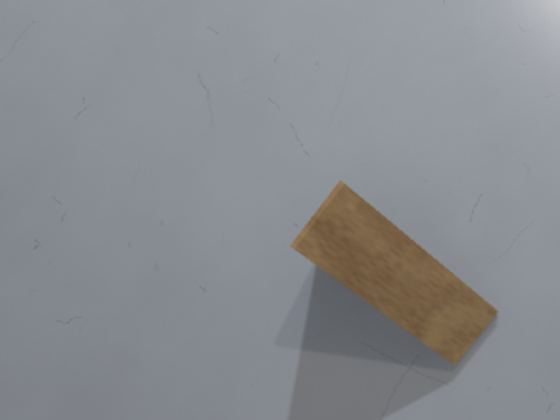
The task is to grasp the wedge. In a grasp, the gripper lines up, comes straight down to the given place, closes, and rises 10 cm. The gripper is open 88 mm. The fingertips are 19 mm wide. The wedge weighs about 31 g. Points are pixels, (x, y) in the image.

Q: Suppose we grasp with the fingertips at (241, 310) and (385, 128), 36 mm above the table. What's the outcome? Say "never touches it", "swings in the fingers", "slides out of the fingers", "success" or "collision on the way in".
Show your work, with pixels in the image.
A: Way in: clear.
The fingers overlap it by 4 mm from their tips.
Width at the pads: 30 mm
Once gripped, the pads press on it head-on.
Weight: about 31 g
Center of mass: (383, 265), 24 mm horizontally from the middle of where it's gripped
The pads can hold that.
Answer: success
